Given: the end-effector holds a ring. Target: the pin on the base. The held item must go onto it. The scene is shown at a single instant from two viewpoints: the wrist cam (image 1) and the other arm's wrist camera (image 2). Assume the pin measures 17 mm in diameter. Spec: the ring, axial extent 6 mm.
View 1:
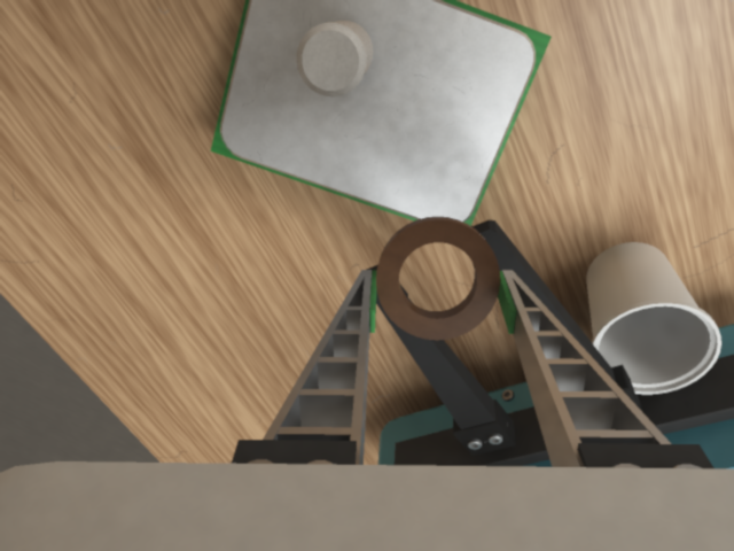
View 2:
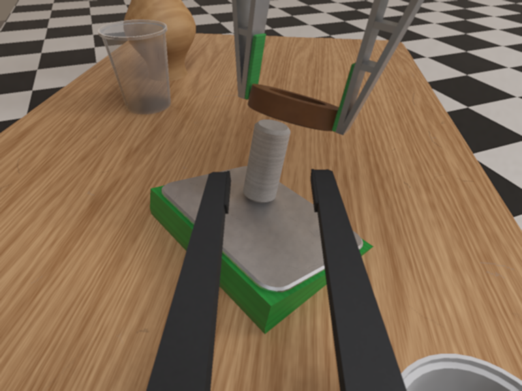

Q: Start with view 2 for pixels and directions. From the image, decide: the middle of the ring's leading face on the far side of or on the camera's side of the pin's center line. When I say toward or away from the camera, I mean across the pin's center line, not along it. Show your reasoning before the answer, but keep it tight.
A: Leading end at x=291, y=117, pin at x=273, y=124
Gap along the axis ≈ 21.2 mm
Pushed straight on, it lands at x=278, y=178
Its miss has a component of 49.6 px towards the camera
Scale that way ≈ 0.94 px/mm
Offset = 49.6 / 0.94 = 52.8 mm
Answer: Camera's side

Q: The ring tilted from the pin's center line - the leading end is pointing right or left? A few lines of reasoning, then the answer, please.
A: Leading end at x=291, y=117
10 mm back along its center line: x=301, y=83
If it were straight, that would be at x=299, y=84
The difference has a component of 2.2 px right
At about 3.41 px/mm, that's 2.2 / 3.41 = 0.6 mm
Its back end leans asin(0.6 / 10) = 3° that way, so its leading end points left
Answer: Left

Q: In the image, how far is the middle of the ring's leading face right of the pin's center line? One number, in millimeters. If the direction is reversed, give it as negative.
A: 6.1

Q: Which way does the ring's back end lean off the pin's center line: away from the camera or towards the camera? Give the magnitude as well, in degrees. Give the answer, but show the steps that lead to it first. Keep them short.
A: Leading end at x=291, y=117
10 mm back along its center line: x=301, y=83
If it were straight, that would be at x=299, y=84
The difference has a component of 1.2 px away from the camera
At about 0.73 px/mm, that's 1.2 / 0.73 = 1.6 mm
Its back end leans asin(1.6 / 10) = 9° that way, so its leading end points towards the camera
Answer: Away, 9°
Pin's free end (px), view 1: x=330, y=61
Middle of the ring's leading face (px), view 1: x=436, y=275
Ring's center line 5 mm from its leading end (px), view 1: x=437, y=280
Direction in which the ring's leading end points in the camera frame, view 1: [0.05, -0.23, 0.97]
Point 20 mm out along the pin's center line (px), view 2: x=282, y=81
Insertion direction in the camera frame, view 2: [-0.18, 0.85, 0.49]
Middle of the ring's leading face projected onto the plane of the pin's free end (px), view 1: x=432, y=244
